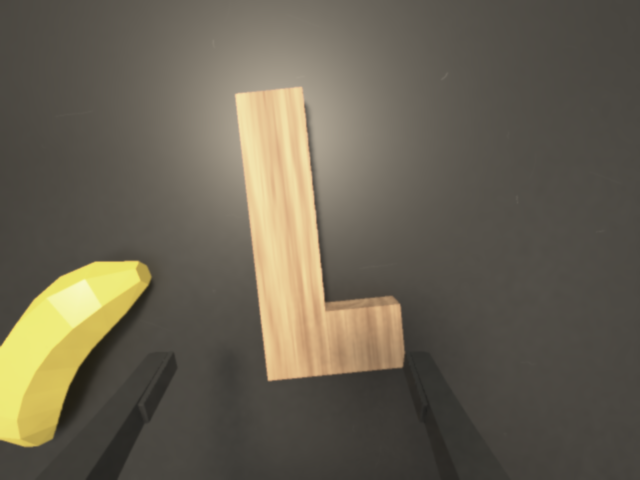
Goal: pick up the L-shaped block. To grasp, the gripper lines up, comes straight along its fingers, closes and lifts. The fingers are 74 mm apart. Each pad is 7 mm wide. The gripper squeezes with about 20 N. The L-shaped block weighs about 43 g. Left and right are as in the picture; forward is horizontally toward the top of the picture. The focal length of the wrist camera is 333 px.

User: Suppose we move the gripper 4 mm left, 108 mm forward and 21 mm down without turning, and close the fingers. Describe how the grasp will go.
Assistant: The fingers miss it, and close on air.

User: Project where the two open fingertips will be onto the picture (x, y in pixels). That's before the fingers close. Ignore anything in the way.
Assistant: [183, 50] and [383, 50]

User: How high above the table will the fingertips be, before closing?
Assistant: 34 mm

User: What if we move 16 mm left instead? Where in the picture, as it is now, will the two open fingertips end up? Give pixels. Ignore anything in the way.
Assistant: [126, 359] and [353, 358]

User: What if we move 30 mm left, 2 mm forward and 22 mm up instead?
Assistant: [26, 386] and [310, 386]

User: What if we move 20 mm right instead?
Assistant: [236, 360] and [463, 360]

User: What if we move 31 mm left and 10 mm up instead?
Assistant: [57, 373] and [307, 372]

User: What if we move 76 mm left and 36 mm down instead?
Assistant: [37, 324] and [208, 324]
